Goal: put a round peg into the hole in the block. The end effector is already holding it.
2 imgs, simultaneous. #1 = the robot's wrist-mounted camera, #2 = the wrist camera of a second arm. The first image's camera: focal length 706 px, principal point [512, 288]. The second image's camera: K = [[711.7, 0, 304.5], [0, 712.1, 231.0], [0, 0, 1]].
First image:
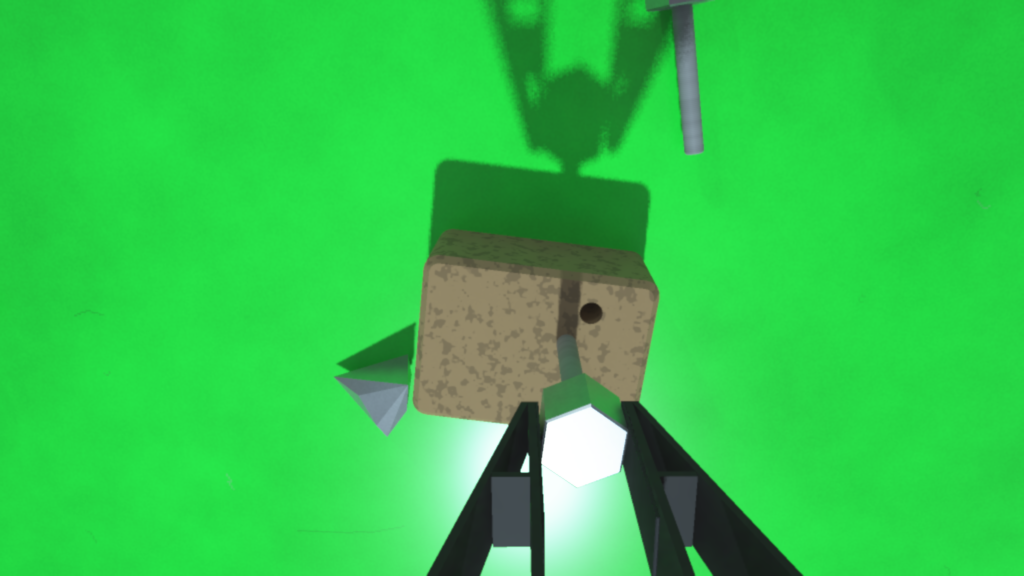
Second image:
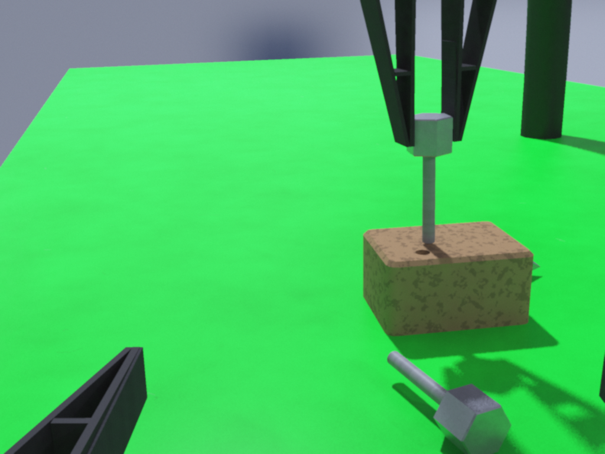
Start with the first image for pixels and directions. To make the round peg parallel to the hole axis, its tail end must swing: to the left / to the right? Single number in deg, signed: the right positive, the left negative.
-1.5

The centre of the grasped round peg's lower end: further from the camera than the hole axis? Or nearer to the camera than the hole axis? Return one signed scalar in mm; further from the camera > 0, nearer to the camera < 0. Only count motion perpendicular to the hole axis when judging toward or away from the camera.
7

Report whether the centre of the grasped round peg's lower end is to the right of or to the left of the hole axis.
left
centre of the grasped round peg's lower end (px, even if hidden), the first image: [566, 343]
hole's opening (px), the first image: [591, 313]
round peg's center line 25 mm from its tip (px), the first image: [572, 382]
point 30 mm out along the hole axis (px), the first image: [600, 357]
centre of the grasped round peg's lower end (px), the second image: [428, 242]
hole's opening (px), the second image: [422, 252]
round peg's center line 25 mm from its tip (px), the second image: [428, 186]
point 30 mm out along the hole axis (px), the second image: [424, 183]
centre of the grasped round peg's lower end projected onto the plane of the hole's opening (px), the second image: [428, 244]
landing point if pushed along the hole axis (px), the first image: [566, 341]
